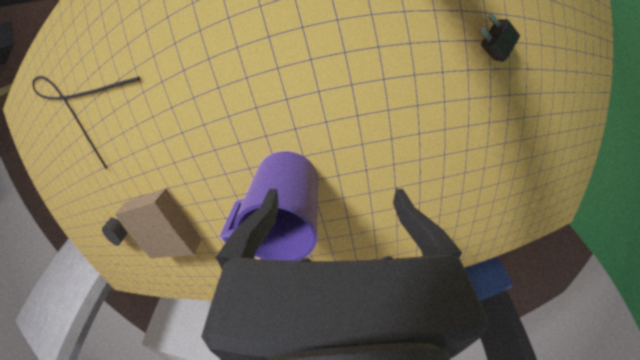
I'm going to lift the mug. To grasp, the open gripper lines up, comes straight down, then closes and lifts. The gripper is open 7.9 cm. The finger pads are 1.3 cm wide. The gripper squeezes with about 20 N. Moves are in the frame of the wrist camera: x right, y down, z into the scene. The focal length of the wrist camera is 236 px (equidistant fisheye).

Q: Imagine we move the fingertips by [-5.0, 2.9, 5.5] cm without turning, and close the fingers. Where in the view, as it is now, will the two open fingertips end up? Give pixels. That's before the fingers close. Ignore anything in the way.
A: [237, 222] and [321, 224]

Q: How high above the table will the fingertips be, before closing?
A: 7.3 cm

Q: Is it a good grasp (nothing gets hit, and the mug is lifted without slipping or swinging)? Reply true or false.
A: true

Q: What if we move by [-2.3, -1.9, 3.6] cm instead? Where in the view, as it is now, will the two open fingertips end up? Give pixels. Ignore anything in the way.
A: [259, 171] and [354, 171]

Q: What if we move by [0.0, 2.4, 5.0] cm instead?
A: [288, 219] and [376, 219]

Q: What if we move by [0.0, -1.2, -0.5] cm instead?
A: [276, 178] and [396, 178]

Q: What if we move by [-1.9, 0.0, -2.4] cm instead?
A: [239, 198] and [375, 199]

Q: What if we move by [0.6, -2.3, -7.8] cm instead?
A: [256, 145] and [467, 149]

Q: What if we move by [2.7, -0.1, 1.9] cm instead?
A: [318, 193] and [418, 193]

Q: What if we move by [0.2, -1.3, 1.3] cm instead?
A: [284, 177] and [391, 177]

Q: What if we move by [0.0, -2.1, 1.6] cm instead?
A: [281, 166] and [387, 167]
